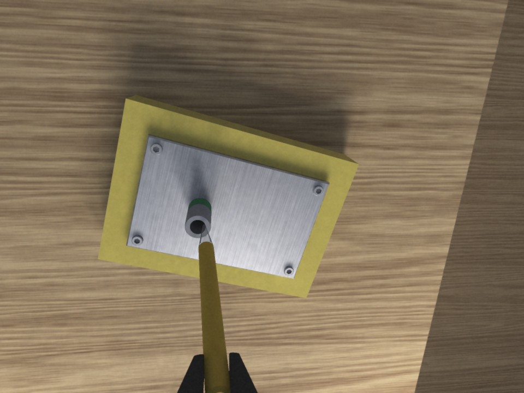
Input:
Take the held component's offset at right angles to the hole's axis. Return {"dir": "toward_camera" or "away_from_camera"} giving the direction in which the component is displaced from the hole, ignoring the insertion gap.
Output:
{"dir": "toward_camera"}
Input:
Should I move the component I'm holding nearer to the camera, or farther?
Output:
I should move it farther.
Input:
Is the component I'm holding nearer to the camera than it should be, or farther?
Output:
It's nearer than it should be.
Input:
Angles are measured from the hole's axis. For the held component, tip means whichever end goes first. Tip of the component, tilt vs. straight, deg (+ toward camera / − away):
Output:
3°
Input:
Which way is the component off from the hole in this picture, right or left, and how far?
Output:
Right, 2.9 mm
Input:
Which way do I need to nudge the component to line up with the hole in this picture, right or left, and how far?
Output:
Left, 2.9 mm
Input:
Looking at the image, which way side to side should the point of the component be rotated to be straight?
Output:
Right
